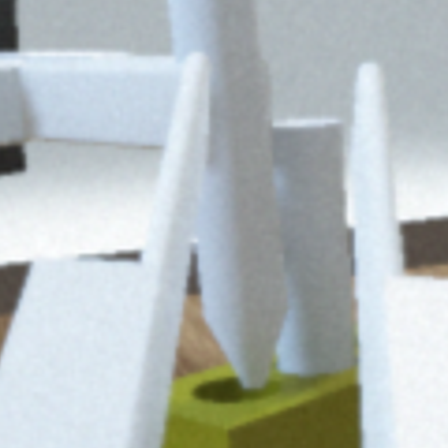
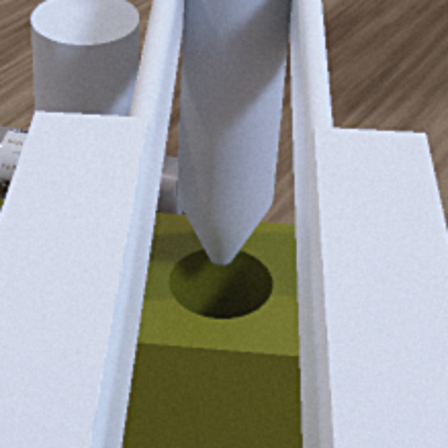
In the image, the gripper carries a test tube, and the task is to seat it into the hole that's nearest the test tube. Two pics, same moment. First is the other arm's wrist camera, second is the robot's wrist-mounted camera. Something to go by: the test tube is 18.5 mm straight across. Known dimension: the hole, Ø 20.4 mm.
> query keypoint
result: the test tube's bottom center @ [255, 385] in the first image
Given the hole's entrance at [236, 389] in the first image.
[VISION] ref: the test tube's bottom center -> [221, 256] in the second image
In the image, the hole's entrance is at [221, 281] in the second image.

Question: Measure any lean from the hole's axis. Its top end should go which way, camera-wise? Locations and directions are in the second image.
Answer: Away from the camera.

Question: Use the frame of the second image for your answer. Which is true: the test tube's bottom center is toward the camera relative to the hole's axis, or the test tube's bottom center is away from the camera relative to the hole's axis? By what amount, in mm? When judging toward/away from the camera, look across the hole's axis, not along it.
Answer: Away, 5.5 mm

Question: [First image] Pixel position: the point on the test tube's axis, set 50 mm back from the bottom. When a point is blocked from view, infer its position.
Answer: [229, 160]

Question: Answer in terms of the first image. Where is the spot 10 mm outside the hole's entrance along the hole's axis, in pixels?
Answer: [233, 346]

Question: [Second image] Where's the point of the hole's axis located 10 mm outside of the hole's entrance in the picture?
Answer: [223, 242]

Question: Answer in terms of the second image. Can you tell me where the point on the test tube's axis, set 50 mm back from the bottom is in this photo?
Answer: [234, 48]

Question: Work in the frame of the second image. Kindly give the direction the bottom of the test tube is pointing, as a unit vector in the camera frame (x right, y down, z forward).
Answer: [-0.06, 0.85, 0.53]

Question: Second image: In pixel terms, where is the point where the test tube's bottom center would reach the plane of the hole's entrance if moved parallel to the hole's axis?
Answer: [220, 262]

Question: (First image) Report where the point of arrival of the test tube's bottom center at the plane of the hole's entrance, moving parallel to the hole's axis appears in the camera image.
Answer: [255, 392]

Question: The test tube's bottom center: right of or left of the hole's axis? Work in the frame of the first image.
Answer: Right

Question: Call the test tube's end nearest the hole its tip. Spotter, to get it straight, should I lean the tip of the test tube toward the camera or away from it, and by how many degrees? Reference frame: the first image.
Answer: Away from the camera, 2°

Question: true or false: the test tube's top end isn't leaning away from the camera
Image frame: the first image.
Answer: false

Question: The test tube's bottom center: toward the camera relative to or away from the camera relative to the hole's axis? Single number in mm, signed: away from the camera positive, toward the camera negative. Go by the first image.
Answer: -3.7

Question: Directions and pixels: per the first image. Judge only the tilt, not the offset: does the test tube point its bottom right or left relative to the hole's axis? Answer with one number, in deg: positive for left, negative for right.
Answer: -2

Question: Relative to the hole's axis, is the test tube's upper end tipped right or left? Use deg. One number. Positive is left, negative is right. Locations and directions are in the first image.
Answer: +2
